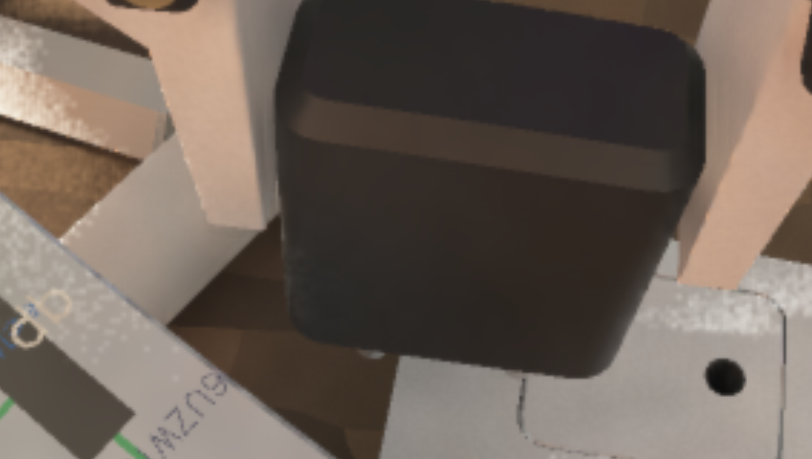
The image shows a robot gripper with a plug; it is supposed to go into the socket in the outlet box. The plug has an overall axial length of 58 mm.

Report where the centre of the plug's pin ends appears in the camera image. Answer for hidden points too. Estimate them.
(445, 355)

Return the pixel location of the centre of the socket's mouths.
(658, 366)

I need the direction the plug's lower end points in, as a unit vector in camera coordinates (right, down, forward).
[-0.17, 0.51, 0.84]

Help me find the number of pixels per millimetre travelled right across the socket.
7.3

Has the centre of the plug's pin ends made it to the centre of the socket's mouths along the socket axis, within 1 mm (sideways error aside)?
No

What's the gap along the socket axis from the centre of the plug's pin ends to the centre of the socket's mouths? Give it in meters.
0.0060 m

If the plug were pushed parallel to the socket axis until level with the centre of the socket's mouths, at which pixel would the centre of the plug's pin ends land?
(443, 375)

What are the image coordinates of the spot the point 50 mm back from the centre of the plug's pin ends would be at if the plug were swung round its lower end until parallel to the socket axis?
(474, 115)

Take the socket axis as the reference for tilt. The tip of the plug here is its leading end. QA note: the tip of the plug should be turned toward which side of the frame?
Right

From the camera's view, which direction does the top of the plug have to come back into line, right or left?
Left

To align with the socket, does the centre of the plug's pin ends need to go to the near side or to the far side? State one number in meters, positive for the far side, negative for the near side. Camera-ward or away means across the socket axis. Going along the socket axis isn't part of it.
0.0109

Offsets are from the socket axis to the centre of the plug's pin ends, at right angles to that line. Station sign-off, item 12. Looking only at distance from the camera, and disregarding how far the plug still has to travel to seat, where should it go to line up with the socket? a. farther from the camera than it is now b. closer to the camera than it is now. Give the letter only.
a
